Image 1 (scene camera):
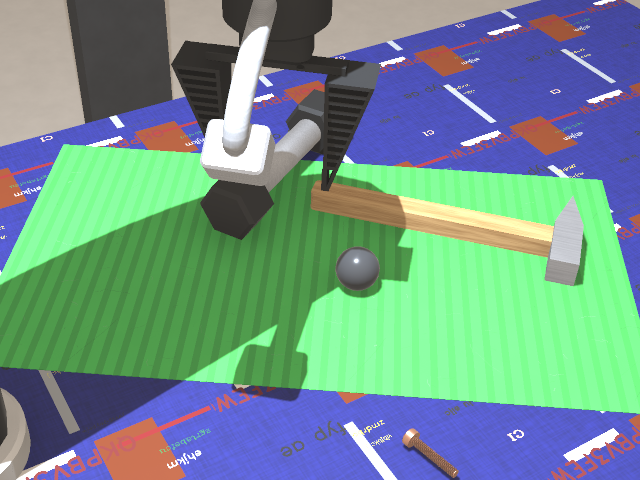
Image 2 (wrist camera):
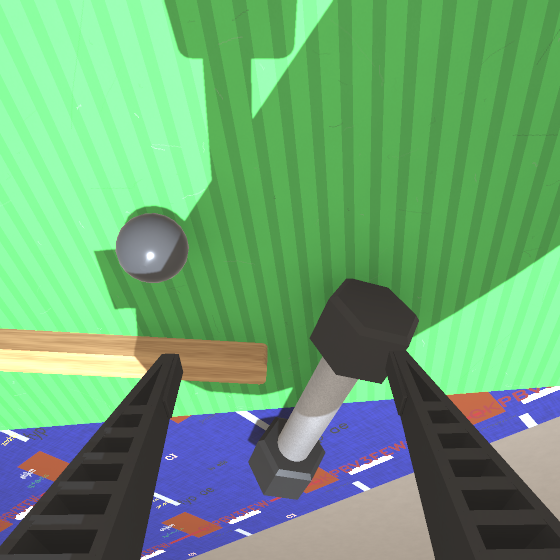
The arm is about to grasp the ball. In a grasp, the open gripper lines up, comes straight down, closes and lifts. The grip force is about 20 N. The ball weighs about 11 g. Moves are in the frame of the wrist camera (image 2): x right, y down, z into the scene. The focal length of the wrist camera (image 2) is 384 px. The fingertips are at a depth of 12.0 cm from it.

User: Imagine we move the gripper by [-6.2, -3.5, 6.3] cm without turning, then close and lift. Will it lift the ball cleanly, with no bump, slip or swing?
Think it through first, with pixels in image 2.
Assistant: Open fingertips: [85, 260] and [219, 258]
Their height above the table: 1.8 cm
Way in: clear.
The fingers overlap it by 1.5 cm from their tips.
Width at the pads: 3.1 cm
Once gripped, the pads press on it about 10° from head-on.
Weight: about 11 g
Center of mass: [153, 248], 0.5 cm horizontally from the middle of where it's gripped
The pads can hold that.
Answer: Yes.

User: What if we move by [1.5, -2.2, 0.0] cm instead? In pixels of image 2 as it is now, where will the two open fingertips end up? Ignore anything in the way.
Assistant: [229, 293] and [434, 290]

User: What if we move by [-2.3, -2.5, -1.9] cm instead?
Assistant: [74, 282] and [318, 278]
